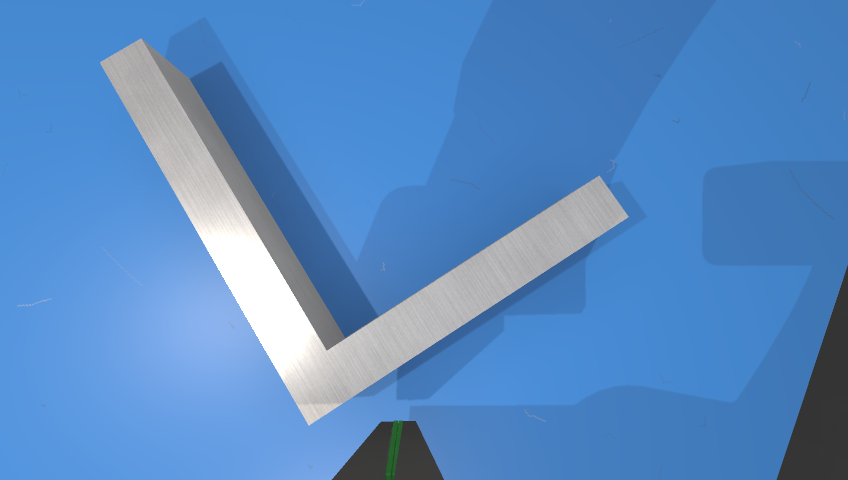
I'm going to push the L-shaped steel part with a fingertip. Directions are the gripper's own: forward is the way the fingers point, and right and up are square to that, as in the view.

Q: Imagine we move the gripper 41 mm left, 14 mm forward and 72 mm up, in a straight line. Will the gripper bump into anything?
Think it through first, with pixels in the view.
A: Path of the gripper's tip: (398, 431) to (296, 249)
Height above the table: 15 mm to 15 mm
After 15 mm, a finger hits the L-shaped steel part at (346, 400).
Answer: Yes

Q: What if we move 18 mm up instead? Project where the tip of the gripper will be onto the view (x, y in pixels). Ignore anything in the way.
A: (397, 388)

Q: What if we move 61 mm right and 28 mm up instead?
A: (551, 360)
